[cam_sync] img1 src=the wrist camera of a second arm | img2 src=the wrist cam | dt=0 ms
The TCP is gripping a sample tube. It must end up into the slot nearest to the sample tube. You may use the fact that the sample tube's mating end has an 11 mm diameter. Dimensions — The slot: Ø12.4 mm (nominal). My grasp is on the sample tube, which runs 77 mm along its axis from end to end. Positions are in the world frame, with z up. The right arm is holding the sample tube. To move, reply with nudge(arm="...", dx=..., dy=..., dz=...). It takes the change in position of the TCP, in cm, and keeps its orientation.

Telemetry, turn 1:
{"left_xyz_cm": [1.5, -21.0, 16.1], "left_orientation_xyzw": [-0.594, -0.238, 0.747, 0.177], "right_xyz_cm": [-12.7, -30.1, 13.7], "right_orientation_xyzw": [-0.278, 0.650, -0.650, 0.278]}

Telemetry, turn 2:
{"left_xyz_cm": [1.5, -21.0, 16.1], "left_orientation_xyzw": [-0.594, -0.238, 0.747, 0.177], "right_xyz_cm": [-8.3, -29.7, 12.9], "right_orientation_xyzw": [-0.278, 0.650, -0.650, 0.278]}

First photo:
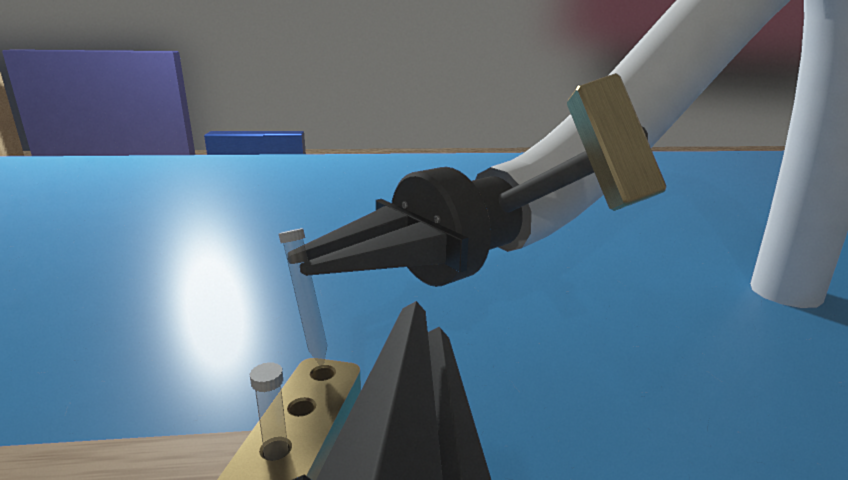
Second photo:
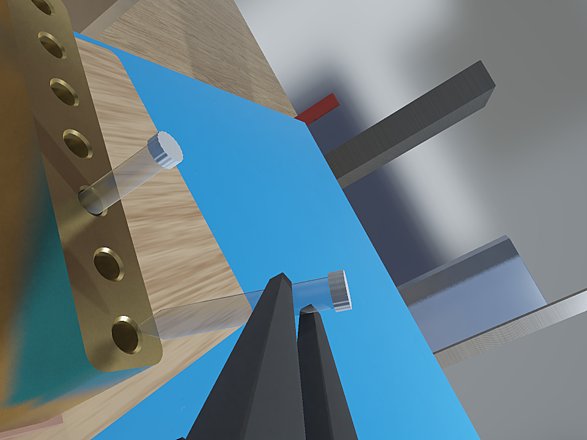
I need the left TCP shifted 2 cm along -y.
nudge(arm="left", dx=0.0, dy=-2.0, dz=0.0)
